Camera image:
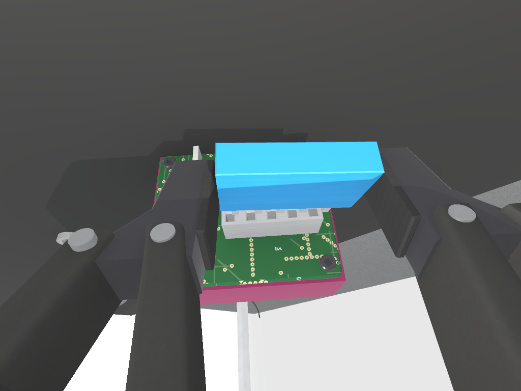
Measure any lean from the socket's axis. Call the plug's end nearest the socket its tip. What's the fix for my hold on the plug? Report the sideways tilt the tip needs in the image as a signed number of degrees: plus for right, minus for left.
6°

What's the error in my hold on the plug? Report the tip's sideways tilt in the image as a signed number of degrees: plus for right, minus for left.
-6°

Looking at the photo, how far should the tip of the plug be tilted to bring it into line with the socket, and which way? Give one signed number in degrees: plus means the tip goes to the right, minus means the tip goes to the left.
6°

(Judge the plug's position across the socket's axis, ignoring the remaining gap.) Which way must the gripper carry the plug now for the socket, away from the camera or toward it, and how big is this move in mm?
Away from the camera, 2.1 mm.

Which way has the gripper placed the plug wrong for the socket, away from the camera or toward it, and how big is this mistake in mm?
Toward the camera, 2.1 mm.

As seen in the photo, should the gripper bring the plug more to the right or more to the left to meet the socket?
It should bring it more to the left.

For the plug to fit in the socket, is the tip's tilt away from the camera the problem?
Yes
